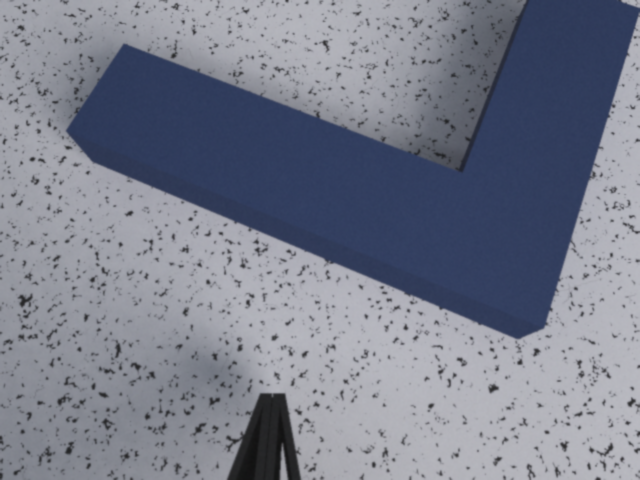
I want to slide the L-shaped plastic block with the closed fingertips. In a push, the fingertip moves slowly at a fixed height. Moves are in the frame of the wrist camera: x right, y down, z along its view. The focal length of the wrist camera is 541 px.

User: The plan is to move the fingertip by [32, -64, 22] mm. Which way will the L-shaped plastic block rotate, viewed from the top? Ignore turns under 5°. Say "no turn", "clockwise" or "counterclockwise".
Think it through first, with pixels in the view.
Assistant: The push goes from [274, 411] to [398, 149].
In the view, it goes mostly up.
The center of mass is at [398, 156].
The push's line passes through the center of mass.
Pushing up, through the center of mass, slides it with almost no turn.
Answer: no turn
